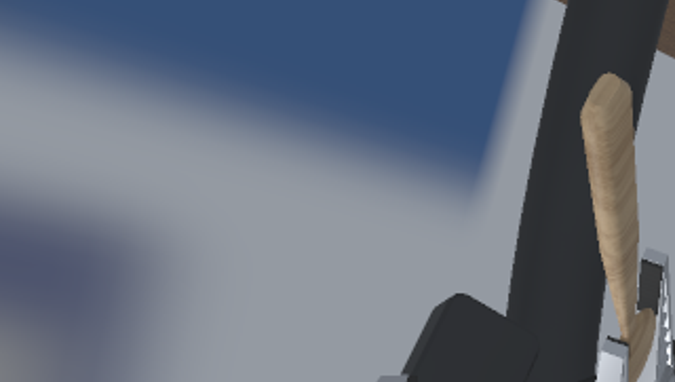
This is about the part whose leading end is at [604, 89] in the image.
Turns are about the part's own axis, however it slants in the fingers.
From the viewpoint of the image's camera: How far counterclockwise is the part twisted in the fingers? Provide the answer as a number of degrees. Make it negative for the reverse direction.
-8
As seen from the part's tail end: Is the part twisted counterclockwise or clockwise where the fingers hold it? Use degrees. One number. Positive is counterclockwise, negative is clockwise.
8
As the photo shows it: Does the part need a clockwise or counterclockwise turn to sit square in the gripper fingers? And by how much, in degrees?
8° counterclockwise
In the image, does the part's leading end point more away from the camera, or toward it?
toward
